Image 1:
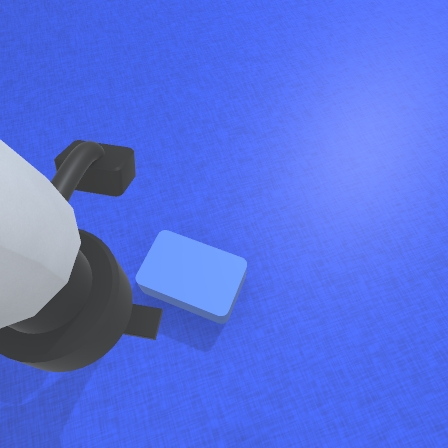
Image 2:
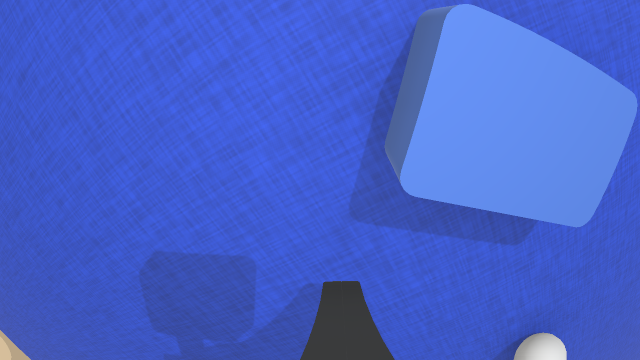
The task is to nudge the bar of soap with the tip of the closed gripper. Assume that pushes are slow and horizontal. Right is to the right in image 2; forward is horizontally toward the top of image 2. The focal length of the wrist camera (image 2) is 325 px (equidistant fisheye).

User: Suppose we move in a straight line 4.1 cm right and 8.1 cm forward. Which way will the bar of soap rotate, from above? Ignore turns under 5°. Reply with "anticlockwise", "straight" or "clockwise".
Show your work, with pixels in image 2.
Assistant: The push goes from [341, 285] to [485, 71].
In image 2, it goes mostly up.
The center of mass is at [524, 125]. Projected to the push's height, it's at [528, 128].
The push's line passes left of the center of mass.
Pushing up, left of the center of mass, turns it clockwise.
Answer: clockwise
